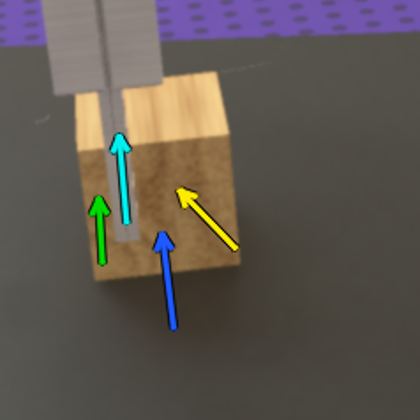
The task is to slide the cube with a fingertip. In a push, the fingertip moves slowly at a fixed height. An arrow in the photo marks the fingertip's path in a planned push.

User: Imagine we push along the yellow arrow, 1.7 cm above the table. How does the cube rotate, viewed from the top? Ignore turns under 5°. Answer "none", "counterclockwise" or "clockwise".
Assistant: counterclockwise
